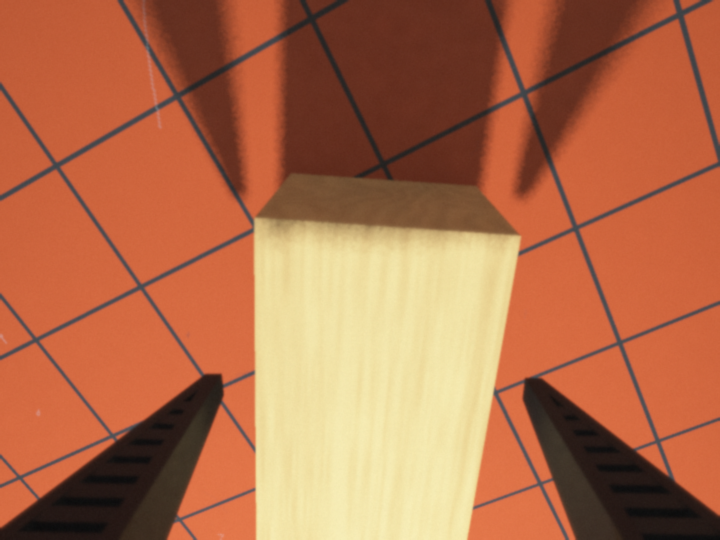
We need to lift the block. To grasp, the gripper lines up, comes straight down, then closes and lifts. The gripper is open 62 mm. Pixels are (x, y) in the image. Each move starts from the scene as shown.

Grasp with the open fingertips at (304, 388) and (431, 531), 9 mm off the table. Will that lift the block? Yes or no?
No

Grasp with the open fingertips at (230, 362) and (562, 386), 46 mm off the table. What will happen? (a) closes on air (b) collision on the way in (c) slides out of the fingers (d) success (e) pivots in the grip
a

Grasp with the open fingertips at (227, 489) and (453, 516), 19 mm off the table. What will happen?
The fingers miss it, and close on air.

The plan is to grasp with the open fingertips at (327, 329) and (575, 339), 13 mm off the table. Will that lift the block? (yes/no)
no

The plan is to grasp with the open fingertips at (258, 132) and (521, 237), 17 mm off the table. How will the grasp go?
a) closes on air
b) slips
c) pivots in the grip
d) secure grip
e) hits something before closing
b
